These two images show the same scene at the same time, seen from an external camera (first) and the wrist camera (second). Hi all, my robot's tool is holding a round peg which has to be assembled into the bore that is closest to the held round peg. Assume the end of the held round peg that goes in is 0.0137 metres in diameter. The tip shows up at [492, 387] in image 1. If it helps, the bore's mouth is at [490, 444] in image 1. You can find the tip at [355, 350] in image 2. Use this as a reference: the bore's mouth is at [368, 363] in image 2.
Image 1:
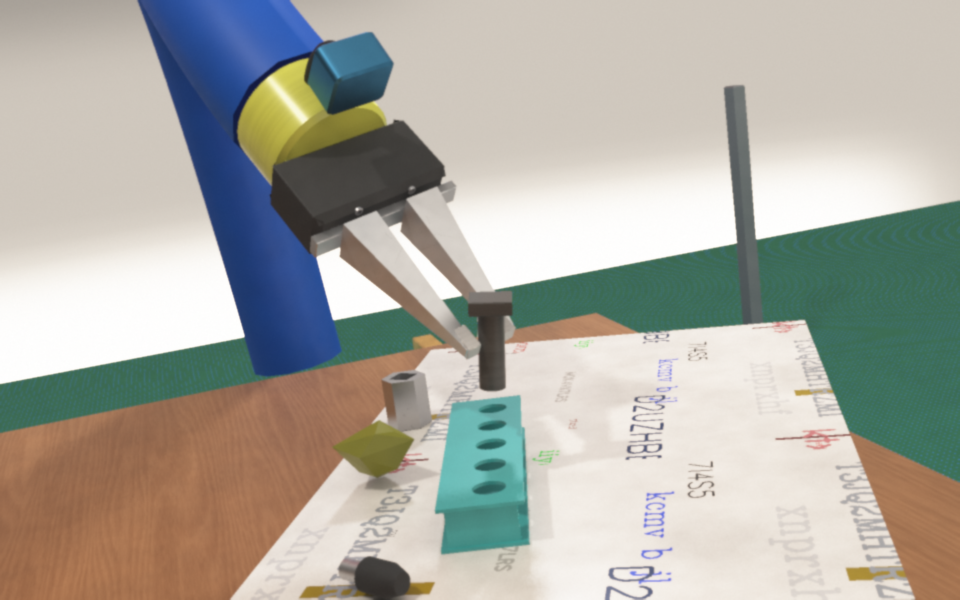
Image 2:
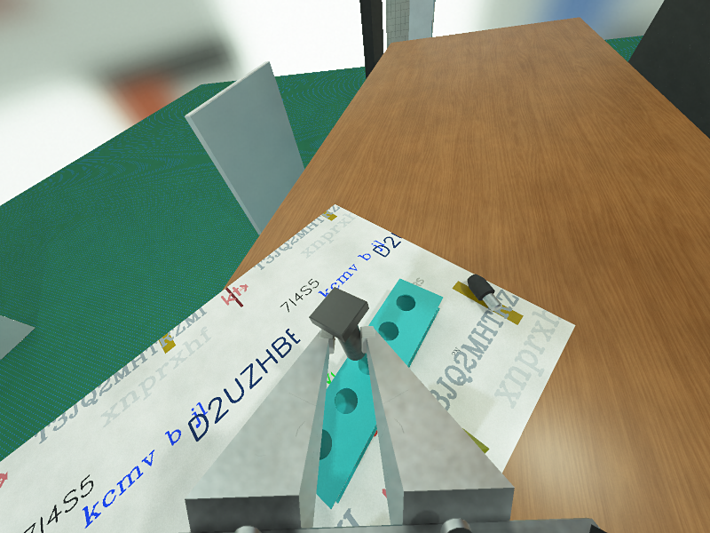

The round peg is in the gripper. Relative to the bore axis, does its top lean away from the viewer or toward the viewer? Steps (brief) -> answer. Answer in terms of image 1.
Tip at [492, 387]
30 mm back along its center line: [491, 330]
If it were straight, that would be at [485, 330]
The difference has a component of 0.8 px toward the viewer
At about 0.48 px/mm, that's 0.8 / 0.48 = 1.7 mm
Its top leans asin(1.7 / 30) = 3° that way, so its tip points away from the viewer
So: Toward
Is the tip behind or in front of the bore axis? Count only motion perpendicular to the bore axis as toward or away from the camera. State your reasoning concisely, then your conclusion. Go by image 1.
Image 1: tip at [492, 387], bore at [490, 444]
Image 2: tip at [355, 350], bore at [368, 363]
Let g be the gap along the axis, d the offset away from image 1's camera, and s the offset to the right in image 1
s ≈ 4.8 mm
In image 1 it looks 28.3 mm out along the axis: 0.94 g + 0.34 d = 28.3
In image 2 it looks 9.9 mm out along the axis: 0.29 g - 0.66 d + 0.69 s = 9.9
Solving: g = 29.1 mm, d = 2.8 mm
So: Behind
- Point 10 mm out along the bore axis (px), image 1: [488, 425]
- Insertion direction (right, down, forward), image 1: [0.13, 0.97, 0.22]
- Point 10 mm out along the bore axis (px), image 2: [367, 359]
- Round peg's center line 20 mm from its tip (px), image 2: [349, 335]
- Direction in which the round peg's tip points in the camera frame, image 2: [0.21, 0.66, 0.72]
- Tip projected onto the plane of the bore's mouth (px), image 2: [361, 363]
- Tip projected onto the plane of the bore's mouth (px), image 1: [499, 440]
